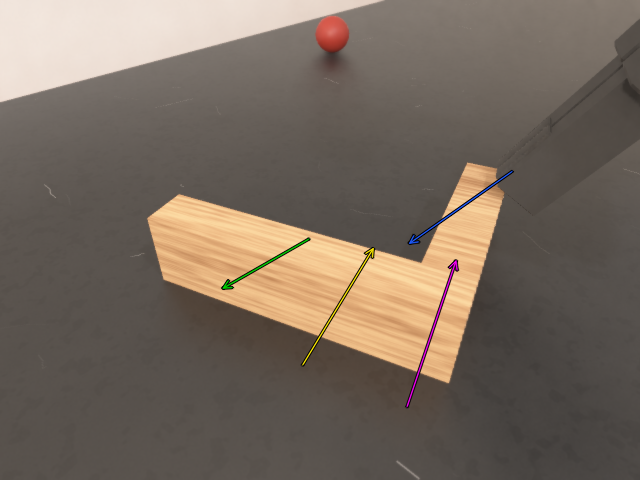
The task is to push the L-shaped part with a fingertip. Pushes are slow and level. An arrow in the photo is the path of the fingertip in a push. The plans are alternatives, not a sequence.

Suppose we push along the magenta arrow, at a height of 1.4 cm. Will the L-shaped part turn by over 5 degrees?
Yes

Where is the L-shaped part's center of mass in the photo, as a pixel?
[368, 264]

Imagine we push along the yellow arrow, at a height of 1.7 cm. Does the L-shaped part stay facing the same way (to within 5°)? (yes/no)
yes

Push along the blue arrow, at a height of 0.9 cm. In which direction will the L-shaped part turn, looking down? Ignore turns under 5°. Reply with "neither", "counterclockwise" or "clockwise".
neither
